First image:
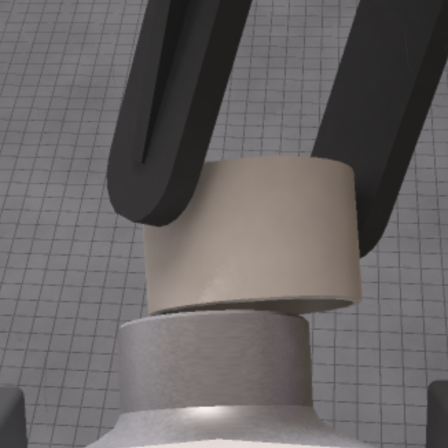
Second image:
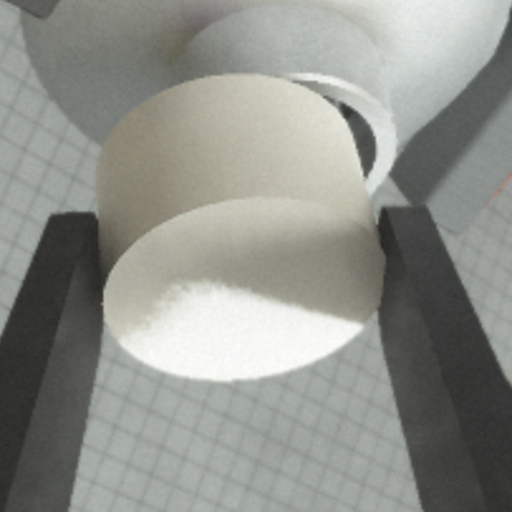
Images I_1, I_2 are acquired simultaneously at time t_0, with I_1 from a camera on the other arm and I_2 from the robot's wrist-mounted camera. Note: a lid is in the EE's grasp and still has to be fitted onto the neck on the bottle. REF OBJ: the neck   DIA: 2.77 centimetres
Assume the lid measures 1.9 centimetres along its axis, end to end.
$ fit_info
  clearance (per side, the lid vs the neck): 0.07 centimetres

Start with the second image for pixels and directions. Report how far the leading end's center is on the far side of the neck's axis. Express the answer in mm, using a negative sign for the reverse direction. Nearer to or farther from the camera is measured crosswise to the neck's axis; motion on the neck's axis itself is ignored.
-1.3
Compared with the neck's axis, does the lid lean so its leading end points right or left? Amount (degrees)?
left, 3°
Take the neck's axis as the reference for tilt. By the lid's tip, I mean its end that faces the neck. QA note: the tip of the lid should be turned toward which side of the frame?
Right
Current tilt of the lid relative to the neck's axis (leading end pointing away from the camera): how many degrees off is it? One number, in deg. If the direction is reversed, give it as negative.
2
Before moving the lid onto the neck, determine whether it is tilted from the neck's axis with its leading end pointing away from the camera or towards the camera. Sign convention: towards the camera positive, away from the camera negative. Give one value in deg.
-2
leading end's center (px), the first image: (254, 310)
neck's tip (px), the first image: (212, 324)
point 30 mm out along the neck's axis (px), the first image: (204, 123)
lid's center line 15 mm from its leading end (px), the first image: (248, 210)
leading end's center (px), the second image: (225, 172)
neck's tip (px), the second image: (285, 159)
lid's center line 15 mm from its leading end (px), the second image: (241, 266)
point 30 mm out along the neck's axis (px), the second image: (311, 363)
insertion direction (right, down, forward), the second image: [-0.06, -0.77, 0.64]
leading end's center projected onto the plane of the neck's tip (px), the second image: (224, 158)
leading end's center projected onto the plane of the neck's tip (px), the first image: (255, 326)
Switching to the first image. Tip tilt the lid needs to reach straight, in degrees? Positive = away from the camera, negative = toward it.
-3°
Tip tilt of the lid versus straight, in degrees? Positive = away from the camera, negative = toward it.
+3°
